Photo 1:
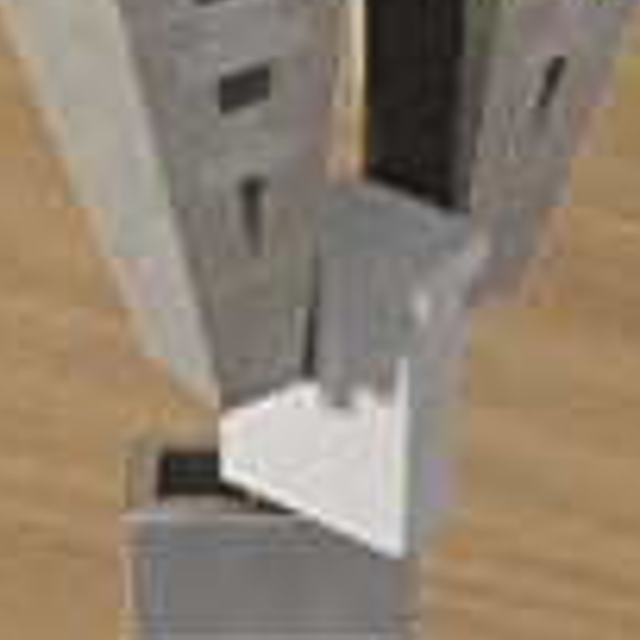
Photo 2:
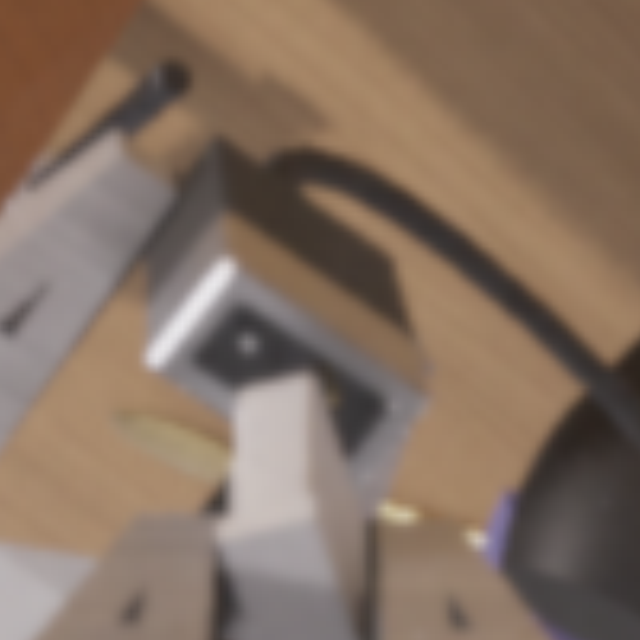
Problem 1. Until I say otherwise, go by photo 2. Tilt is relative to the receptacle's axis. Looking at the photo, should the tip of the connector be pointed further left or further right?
It should be pointed further left.
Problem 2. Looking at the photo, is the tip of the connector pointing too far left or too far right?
It's pointing too far right.
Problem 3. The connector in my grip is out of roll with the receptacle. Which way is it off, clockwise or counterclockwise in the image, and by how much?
Clockwise, by 36°.
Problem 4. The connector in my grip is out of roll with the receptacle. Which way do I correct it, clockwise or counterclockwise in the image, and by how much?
Counterclockwise, by 36°.
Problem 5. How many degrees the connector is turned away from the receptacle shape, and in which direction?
36° clockwise
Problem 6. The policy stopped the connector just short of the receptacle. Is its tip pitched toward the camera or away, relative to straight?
Its tip is pitched toward the camera.
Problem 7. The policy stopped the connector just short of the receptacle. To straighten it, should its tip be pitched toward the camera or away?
Its tip should be pitched away from the camera.
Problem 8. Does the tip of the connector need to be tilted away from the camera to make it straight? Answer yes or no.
yes
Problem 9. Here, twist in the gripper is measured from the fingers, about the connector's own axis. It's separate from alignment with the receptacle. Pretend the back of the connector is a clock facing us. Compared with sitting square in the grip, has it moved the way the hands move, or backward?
It has moved backward, 18°.
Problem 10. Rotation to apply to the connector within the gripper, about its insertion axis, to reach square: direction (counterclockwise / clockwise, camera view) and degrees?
clockwise, 18°
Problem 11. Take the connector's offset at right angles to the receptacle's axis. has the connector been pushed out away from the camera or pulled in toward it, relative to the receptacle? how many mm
pushed out away from the camera, 5 mm
